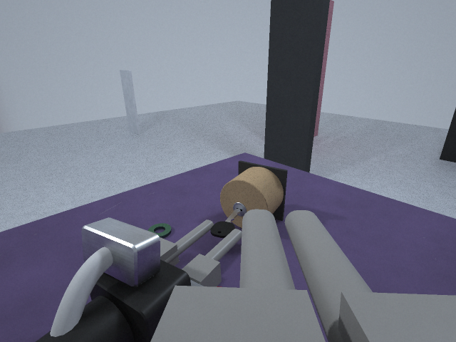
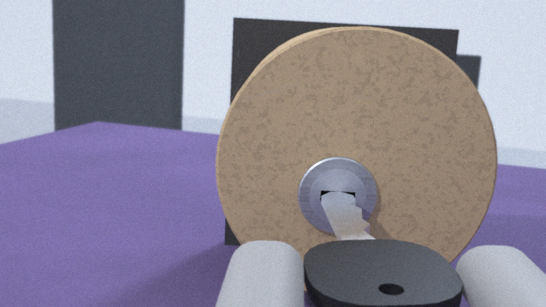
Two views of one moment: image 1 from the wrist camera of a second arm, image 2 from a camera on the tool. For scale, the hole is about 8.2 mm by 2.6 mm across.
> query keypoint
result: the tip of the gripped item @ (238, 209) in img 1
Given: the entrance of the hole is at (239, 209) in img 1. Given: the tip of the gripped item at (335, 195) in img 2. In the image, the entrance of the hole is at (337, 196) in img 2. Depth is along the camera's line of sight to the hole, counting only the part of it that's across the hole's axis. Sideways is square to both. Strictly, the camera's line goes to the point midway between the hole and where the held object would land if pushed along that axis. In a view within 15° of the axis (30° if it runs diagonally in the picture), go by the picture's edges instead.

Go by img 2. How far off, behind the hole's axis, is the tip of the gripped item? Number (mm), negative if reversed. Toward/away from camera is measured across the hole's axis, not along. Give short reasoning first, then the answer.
Img 2: leading end at (335, 195), hole at (337, 196)
Img 1: leading end at (238, 209), hole at (239, 209)
Let g be the gap along the axis, d the offset away from img 2's camera, and s the offset to the right in img 2
s ≈ -0.5 mm
In img 2 it looks -0.4 mm out along the axis: 0.28 g + 0.96 d + 0.01 s = -0.4
In img 1 it looks 0.3 mm out along the axis: 0.66 g + 0.37 d - 0.65 s = 0.3
Solving: g = 0.2 mm, d = -0.5 mm
=> -0.5
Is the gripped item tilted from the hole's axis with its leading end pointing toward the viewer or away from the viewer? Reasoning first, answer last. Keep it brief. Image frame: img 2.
Leading end at (335, 195)
50 mm back along its center line: (390, 296)
If it were straight, that would be at (362, 281)
The difference has a component of 22.7 px away from the viewer
At about 5.97 px/mm, that's 22.7 / 5.97 = 3.8 mm
Its tail end leans asin(3.8 / 50) = 4° that way, so its leading end points toward the viewer
=> toward
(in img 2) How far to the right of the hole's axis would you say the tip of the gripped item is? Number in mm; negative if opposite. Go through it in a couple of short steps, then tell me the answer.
Leading end at (335, 195), hole at (337, 196)
Gap along the axis ≈ 0.3 mm
Pushed straight in, it lands at (335, 195)
Its miss has a component of 2.1 px to the left
Scale that way ≈ 4.22 px/mm
Offset = 2.1 / 4.22 = 0.5 mm
=> -0.5
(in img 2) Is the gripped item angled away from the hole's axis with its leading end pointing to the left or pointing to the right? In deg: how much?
4° left
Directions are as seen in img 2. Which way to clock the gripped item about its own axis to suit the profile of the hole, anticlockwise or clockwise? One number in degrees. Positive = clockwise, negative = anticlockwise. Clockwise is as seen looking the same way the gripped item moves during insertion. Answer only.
3
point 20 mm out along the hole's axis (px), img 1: (231, 217)
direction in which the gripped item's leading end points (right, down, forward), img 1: [0.43, -0.39, 0.82]
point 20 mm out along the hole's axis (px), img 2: (346, 222)
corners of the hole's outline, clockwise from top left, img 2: (320, 190), (355, 192), (354, 202), (320, 200)
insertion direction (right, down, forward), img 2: [0.02, -0.20, 0.98]
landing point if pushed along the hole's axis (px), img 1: (238, 209)
